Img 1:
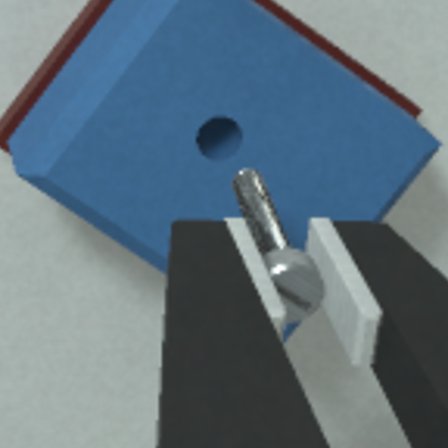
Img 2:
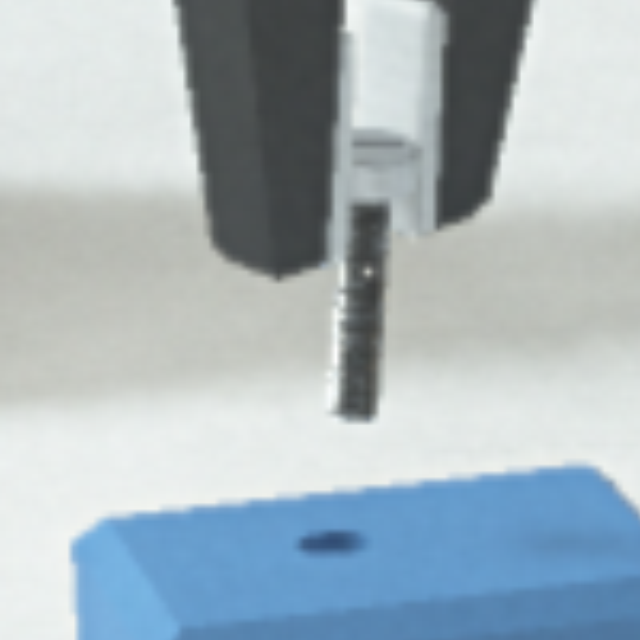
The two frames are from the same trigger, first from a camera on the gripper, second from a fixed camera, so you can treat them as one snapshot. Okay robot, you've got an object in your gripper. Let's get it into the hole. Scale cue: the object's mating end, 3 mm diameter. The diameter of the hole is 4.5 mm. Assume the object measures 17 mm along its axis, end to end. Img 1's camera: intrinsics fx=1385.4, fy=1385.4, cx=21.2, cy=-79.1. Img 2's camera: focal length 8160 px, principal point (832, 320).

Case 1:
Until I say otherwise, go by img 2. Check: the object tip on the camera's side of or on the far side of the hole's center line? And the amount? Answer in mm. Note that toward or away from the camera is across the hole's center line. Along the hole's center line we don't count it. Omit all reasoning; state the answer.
camera's side, 0.3 mm

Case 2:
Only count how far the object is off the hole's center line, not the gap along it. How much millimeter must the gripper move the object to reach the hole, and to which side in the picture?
1.5 mm to the left

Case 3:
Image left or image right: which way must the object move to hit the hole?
Image left

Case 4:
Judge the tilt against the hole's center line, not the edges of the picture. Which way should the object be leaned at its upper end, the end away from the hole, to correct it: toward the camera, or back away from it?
Back away from it

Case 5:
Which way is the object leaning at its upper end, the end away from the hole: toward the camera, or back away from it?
Toward the camera
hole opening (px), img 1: (219, 138)
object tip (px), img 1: (247, 182)
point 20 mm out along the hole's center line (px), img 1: (274, 221)
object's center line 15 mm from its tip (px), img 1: (284, 280)
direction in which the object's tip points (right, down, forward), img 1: [-0.05, -0.36, 0.93]
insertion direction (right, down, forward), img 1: [-0.09, -0.19, 0.98]
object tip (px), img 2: (353, 413)
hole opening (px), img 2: (334, 543)
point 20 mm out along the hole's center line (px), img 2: (317, 214)
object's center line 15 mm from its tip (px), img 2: (368, 177)
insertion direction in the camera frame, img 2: [0.03, 0.96, 0.27]
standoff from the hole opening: 8.0 mm
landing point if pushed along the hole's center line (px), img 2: (360, 543)
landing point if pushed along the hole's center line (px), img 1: (227, 151)
